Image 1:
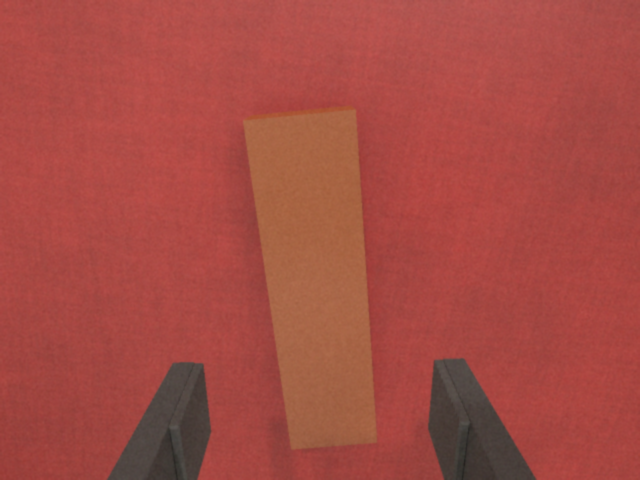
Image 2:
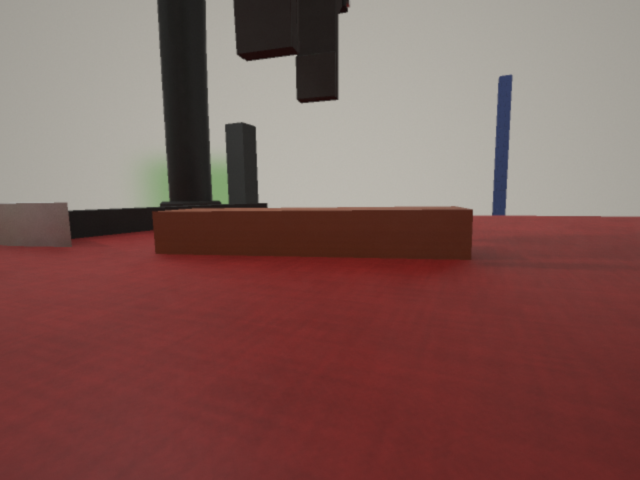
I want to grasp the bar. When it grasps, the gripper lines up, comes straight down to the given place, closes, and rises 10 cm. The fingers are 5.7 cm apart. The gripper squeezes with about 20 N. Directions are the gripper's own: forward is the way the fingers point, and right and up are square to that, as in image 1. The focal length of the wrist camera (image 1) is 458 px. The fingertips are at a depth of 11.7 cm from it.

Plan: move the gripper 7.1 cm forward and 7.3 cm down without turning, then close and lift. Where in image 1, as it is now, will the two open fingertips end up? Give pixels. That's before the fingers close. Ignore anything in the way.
(257, 425) and (382, 423)

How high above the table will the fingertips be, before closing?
0.6 cm

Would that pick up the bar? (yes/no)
yes

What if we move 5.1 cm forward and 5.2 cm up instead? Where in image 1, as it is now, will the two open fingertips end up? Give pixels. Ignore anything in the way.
(228, 160) and (404, 158)
